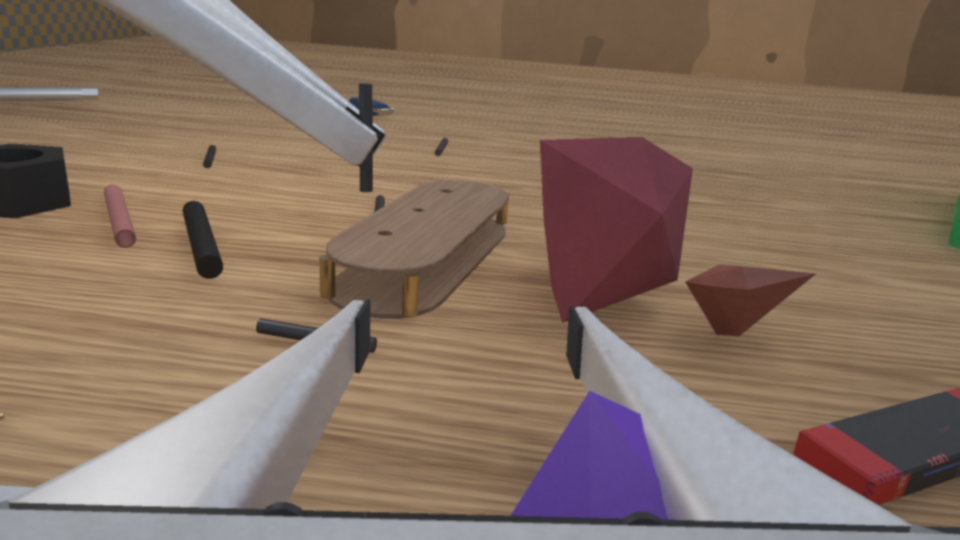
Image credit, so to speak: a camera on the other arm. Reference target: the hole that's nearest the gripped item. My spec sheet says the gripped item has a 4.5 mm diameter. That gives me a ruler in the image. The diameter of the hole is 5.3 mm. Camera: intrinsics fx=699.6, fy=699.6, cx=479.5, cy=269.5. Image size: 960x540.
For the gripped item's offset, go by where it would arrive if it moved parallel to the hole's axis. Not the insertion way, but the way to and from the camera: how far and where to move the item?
2.0 mm closer to the camera
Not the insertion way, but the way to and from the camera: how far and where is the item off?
2.0 mm too far from the camera
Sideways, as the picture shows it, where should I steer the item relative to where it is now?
Further right
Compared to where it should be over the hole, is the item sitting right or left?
left
